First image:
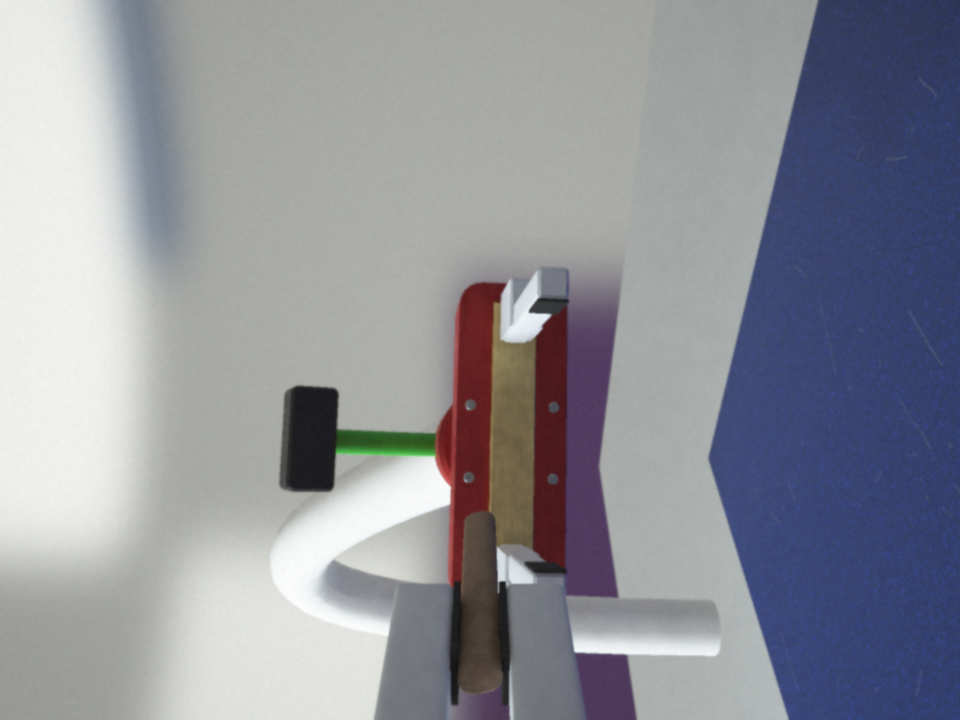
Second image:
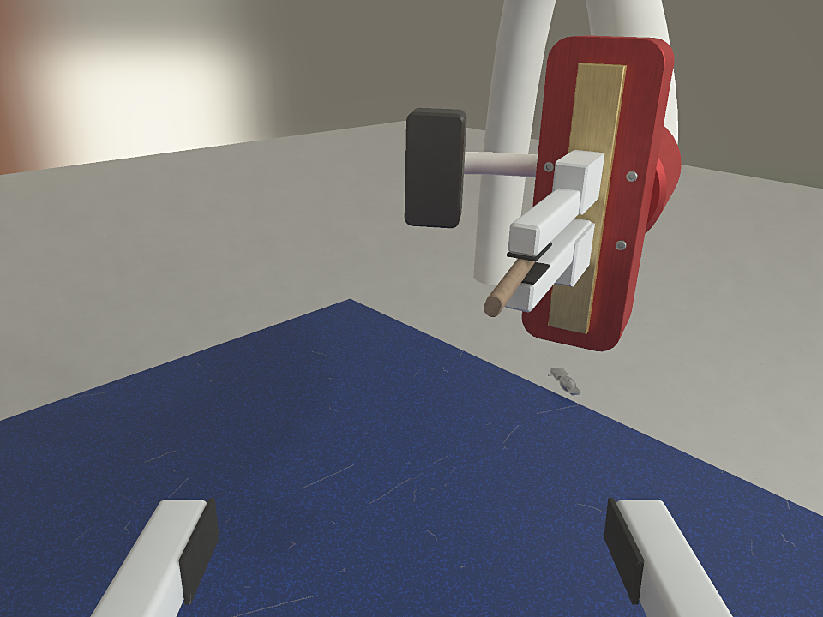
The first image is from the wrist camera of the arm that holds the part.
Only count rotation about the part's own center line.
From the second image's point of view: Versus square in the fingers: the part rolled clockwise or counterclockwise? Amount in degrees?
clockwise, 16°
